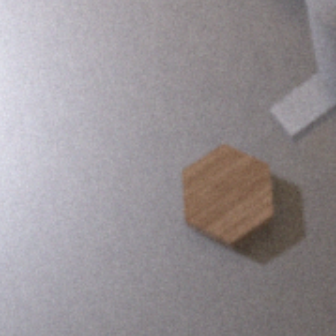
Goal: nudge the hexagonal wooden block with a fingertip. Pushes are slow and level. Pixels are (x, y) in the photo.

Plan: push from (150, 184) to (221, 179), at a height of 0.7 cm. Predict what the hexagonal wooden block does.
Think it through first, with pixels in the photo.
In the photo, it goes mostly right.
The center of mass is at (228, 196).
The push's line passes above the center of mass.
Pushing right, above the center of mass, turns it clockwise.
Answer: It slides, and turns clockwise by about 35° (seen from above).
